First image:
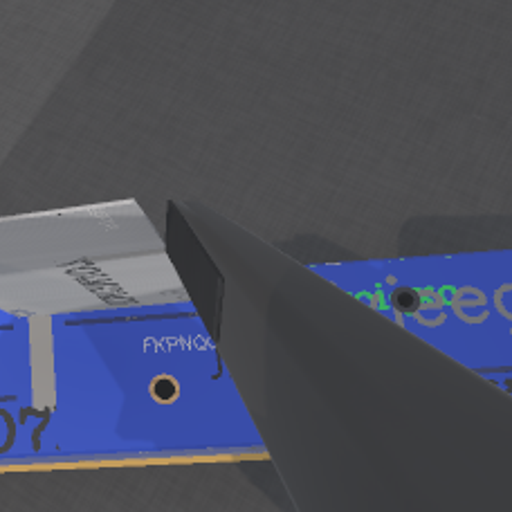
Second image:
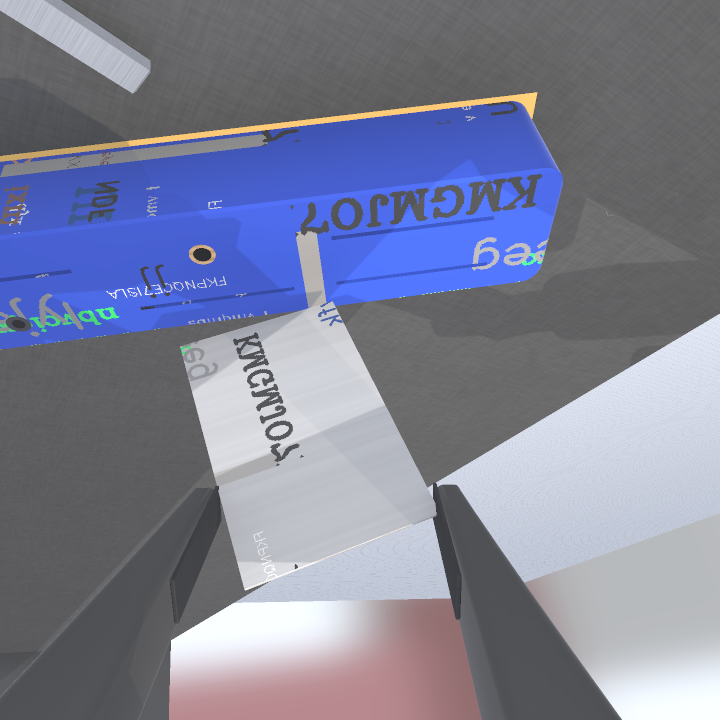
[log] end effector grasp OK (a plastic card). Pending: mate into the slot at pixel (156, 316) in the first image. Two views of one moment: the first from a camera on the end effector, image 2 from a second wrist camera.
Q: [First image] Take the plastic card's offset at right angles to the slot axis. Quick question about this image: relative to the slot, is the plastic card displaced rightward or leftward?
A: It's displaced leftward.
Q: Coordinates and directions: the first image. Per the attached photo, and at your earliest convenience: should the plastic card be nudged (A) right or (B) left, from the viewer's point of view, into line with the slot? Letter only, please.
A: A
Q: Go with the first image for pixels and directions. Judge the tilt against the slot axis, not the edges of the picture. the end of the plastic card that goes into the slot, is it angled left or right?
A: right
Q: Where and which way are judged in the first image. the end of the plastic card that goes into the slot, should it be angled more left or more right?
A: left
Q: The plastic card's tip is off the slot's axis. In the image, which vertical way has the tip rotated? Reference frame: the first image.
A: Up
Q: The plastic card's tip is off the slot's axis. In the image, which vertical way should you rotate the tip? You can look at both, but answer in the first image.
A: Down
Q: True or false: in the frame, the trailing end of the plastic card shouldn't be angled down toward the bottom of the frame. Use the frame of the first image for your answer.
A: True
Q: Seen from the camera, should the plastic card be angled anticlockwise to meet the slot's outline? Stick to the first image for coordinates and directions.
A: Yes
